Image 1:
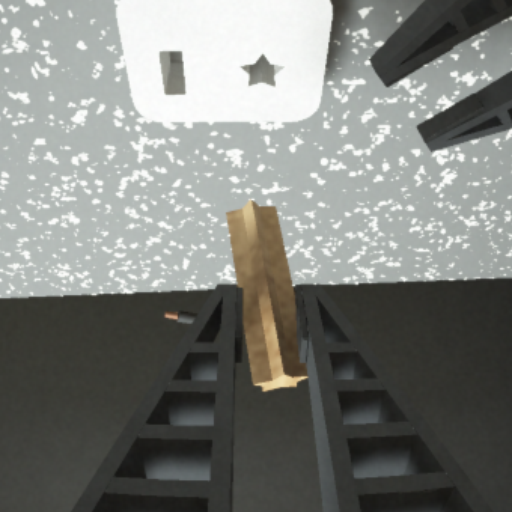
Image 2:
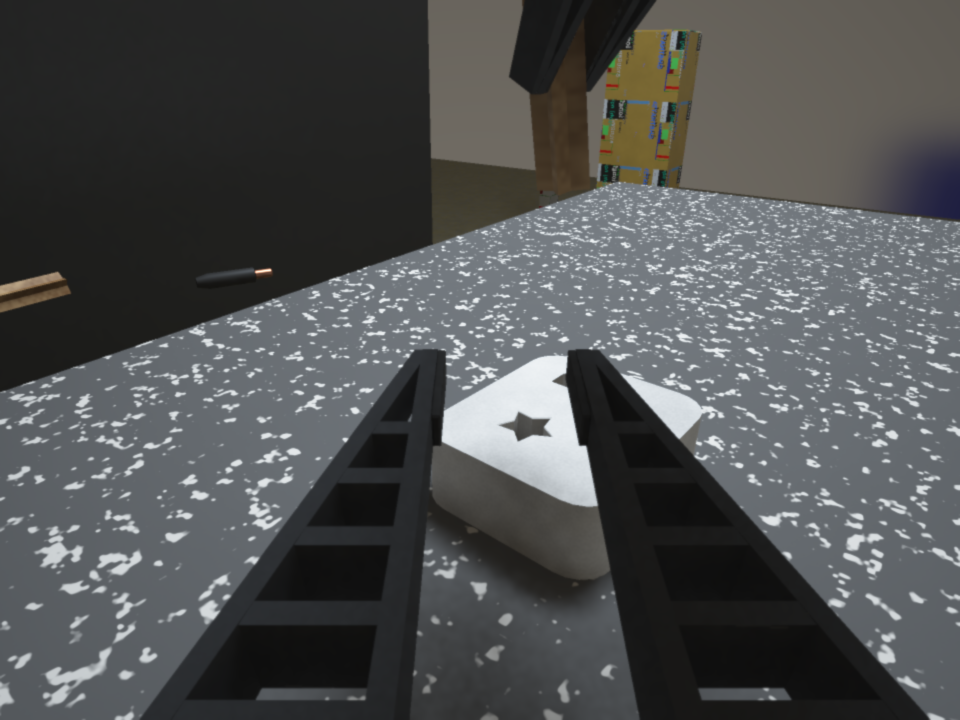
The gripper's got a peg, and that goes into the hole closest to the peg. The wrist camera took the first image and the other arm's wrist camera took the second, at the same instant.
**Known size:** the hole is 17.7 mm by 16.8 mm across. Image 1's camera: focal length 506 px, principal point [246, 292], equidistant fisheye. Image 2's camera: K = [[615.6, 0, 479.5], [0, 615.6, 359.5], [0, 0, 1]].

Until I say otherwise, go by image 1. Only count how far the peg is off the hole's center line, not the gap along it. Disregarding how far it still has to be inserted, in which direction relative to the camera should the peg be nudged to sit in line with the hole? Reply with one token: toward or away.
away

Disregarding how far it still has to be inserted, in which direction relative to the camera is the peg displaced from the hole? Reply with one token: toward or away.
toward

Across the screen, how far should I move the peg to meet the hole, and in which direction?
5 mm to the right

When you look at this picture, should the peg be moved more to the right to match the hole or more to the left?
right

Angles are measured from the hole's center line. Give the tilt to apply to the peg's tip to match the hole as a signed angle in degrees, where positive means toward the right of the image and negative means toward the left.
+8°

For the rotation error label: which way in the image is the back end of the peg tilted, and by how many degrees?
Right, 8°

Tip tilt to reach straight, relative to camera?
4° away from the camera.

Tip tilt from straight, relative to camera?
4° toward the camera.

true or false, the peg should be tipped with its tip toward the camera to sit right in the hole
false
